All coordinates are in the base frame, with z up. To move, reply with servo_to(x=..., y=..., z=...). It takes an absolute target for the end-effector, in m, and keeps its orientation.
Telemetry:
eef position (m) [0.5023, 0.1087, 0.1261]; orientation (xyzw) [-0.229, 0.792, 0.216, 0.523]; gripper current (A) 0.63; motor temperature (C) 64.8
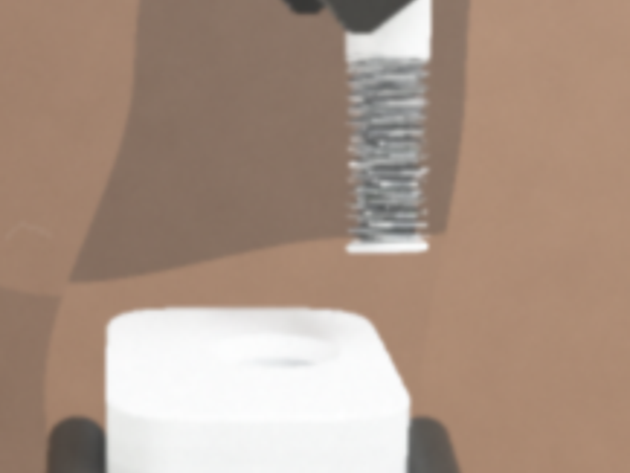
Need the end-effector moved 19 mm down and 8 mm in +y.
servo_to(x=0.5023, y=0.1167, z=0.1071)
